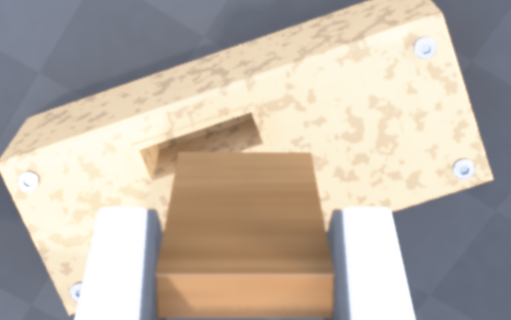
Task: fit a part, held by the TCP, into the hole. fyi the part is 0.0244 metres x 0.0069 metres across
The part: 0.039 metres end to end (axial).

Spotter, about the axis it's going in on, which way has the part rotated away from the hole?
Clockwise

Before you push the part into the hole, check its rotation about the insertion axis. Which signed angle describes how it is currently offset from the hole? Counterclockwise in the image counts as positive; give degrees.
-20°

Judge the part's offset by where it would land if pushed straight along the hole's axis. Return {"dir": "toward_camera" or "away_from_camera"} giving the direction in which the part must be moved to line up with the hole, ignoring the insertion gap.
{"dir": "away_from_camera"}

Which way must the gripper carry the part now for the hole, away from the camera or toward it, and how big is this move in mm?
Away from the camera, 5 mm.

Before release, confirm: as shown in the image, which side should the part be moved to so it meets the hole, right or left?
Left
